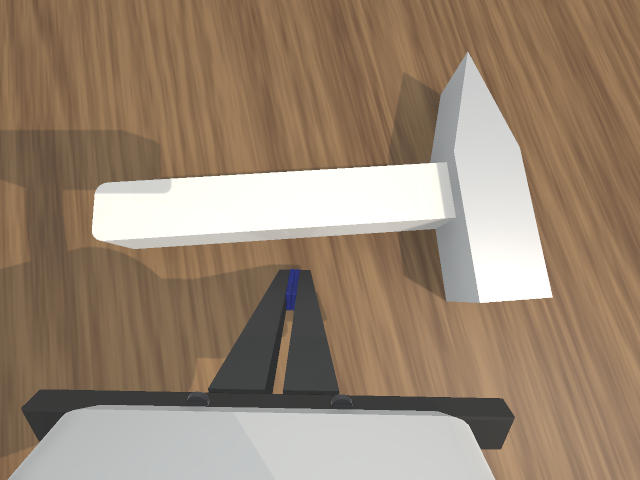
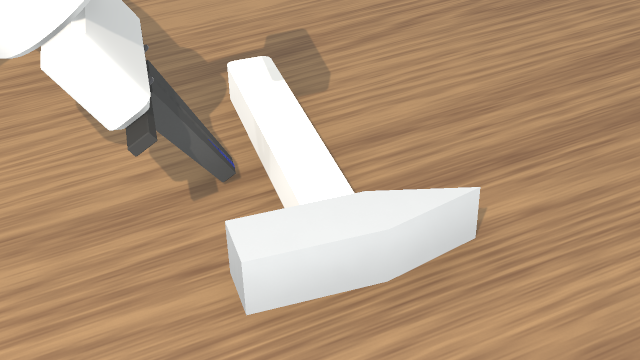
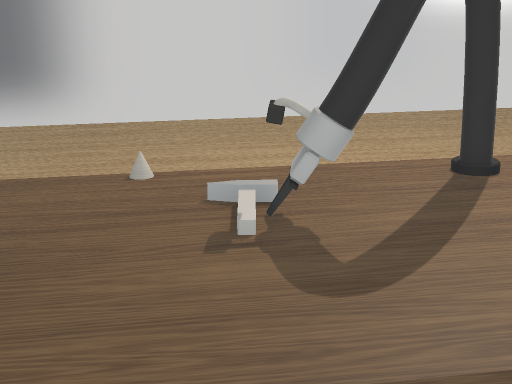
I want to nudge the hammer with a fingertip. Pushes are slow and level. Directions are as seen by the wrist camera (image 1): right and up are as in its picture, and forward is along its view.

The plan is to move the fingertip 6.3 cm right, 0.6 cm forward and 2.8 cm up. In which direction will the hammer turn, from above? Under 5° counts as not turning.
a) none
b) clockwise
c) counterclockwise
b
